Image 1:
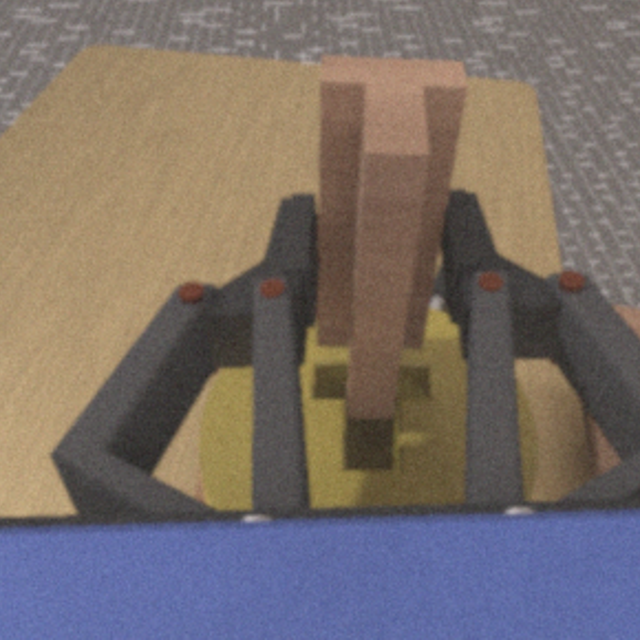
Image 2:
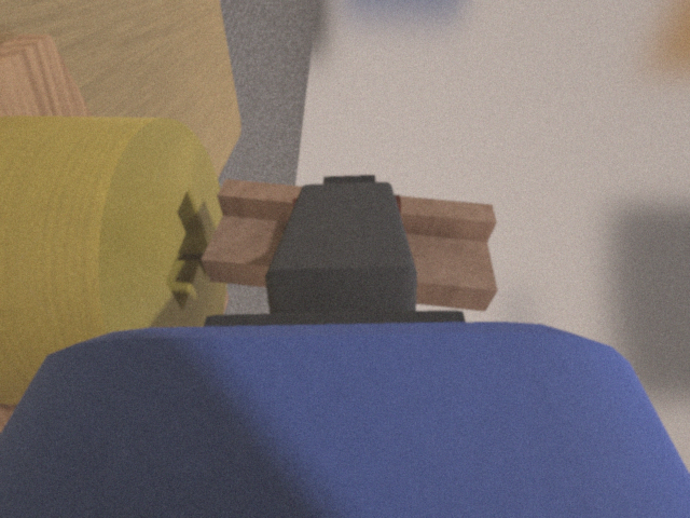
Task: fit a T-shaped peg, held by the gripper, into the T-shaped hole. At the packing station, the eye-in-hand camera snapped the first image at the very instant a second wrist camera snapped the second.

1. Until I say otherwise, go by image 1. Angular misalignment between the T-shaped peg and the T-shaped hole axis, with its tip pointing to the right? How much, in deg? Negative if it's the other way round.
-1
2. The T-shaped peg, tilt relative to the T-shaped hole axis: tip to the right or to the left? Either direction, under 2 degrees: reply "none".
none
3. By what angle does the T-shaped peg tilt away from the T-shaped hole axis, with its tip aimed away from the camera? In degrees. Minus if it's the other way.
6
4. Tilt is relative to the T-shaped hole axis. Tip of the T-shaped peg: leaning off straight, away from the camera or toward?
Away
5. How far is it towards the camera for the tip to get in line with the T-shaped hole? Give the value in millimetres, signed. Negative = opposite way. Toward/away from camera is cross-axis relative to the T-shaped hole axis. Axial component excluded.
7.1
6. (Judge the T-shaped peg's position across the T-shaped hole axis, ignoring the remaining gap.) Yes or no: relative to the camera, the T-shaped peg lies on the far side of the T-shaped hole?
Yes
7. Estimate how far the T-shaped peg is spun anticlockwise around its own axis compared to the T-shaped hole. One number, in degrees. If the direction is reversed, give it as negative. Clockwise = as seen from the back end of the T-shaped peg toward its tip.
0
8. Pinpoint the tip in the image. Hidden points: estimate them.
(369, 366)
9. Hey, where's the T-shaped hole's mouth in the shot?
(372, 412)
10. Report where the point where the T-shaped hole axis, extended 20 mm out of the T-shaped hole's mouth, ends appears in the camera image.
(375, 359)
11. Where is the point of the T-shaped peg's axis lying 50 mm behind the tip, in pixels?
(382, 232)
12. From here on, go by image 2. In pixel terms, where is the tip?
(220, 238)
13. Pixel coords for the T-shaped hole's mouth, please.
(190, 257)
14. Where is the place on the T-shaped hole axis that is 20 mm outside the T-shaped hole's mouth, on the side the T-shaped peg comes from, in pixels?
(254, 257)
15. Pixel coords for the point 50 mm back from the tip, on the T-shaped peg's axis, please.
(374, 254)
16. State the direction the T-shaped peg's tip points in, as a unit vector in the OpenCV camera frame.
[-0.99, -0.10, 0.04]
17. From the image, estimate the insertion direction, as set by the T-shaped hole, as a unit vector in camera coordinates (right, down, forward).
[-1.00, -0.01, -0.01]
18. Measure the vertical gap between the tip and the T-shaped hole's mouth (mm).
8.2 mm
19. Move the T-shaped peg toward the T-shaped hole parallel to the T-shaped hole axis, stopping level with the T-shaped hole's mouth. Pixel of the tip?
(195, 238)
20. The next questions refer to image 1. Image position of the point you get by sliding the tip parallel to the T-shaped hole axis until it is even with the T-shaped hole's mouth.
(368, 387)
